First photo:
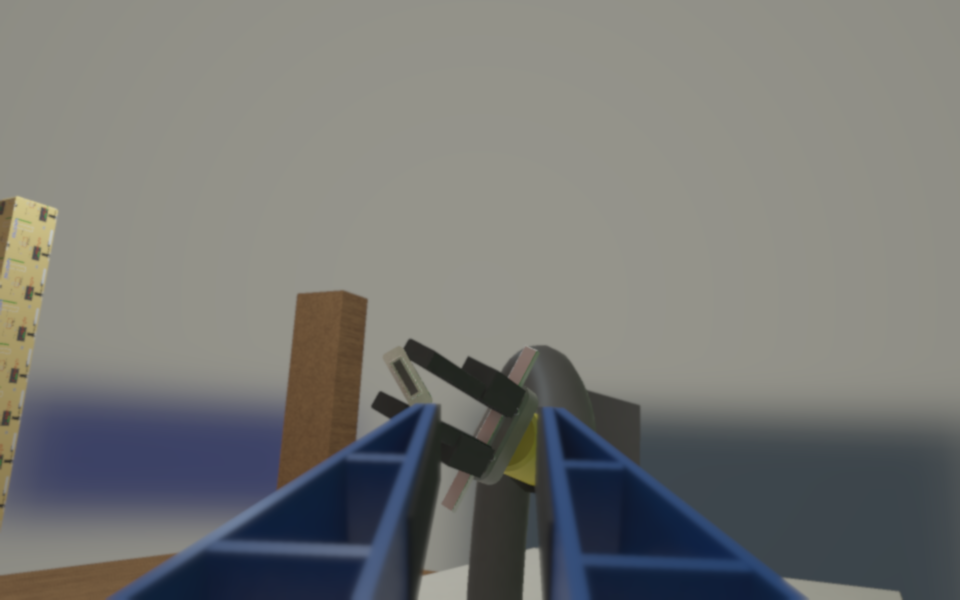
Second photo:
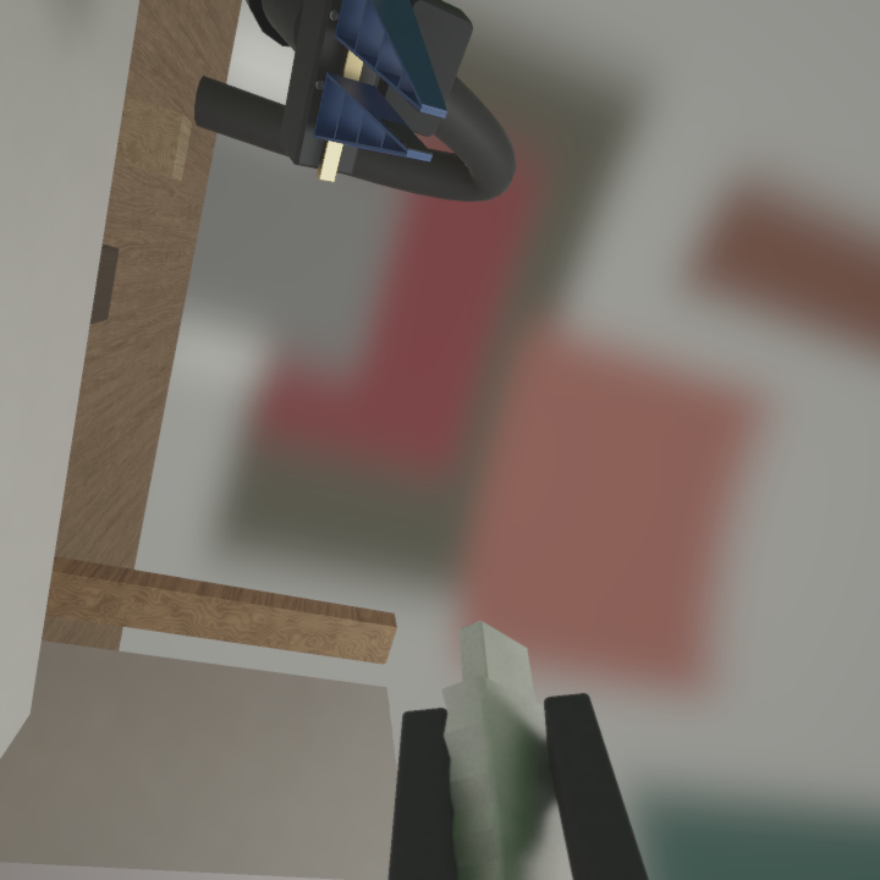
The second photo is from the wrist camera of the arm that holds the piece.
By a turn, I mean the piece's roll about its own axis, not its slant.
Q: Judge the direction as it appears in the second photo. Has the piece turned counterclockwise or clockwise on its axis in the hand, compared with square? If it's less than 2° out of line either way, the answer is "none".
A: Counterclockwise
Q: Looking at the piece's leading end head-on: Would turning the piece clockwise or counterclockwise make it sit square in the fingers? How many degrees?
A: 31° counterclockwise
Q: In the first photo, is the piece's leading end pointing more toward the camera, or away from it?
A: Toward
